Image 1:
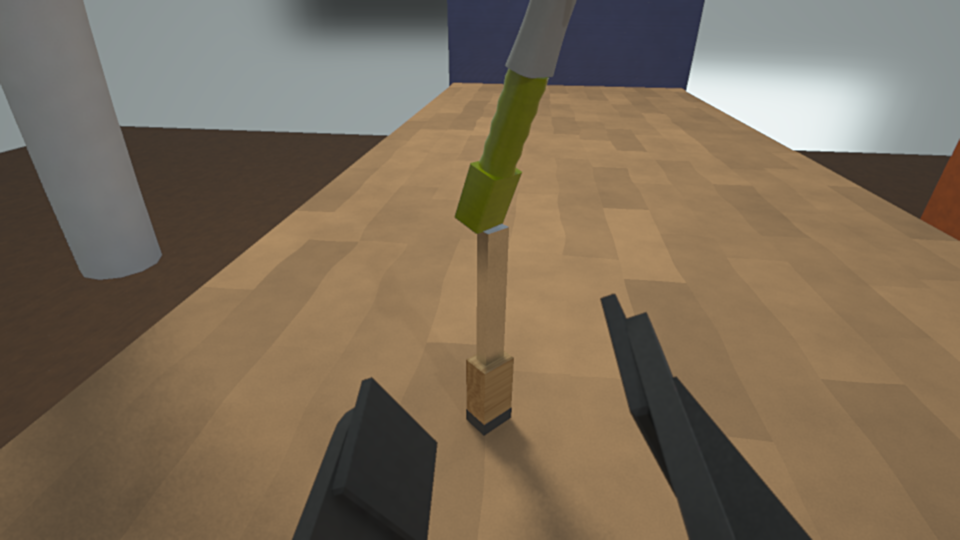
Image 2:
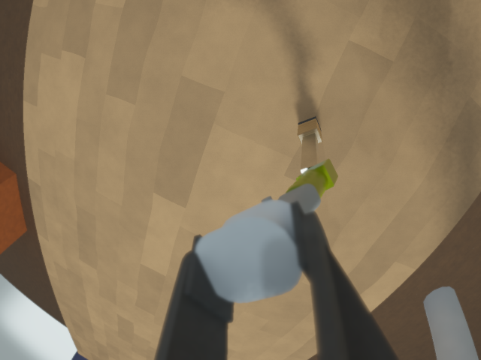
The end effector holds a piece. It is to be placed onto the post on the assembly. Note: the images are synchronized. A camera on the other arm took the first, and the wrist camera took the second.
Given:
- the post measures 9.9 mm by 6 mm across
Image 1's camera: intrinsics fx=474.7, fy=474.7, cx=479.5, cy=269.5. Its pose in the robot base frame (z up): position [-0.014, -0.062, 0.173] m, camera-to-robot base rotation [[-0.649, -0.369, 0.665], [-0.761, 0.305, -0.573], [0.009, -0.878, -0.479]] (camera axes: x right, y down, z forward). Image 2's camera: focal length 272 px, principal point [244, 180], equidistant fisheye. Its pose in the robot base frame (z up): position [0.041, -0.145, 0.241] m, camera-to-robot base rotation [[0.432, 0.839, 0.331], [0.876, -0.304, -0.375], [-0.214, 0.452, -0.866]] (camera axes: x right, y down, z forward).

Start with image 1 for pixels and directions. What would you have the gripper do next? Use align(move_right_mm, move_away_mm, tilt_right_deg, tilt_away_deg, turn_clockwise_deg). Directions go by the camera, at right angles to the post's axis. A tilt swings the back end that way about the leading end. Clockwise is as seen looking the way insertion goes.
align(5.1, 3.0, -16, 9, 9)
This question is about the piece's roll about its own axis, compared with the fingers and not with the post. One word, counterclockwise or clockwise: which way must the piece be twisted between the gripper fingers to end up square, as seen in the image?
clockwise
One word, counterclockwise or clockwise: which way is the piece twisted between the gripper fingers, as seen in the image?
counterclockwise
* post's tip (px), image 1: [493, 227]
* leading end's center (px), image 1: [478, 220]
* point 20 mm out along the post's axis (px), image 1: [494, 172]
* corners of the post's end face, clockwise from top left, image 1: [477, 228], [497, 221], [509, 226], [488, 234]
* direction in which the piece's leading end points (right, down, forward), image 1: [-0.28, 0.76, 0.59]
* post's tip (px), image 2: [310, 172]
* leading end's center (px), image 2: [321, 173]
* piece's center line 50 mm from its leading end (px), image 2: [299, 200]
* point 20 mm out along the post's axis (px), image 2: [310, 189]
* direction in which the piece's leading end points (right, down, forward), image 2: [0.42, -0.21, 0.88]
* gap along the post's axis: 3.9 mm
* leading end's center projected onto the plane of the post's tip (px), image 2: [321, 170]
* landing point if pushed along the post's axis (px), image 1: [478, 231]
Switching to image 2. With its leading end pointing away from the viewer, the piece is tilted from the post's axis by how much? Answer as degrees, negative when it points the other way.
15
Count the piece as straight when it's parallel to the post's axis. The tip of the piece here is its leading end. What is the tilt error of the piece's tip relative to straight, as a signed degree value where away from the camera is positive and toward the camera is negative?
+15°
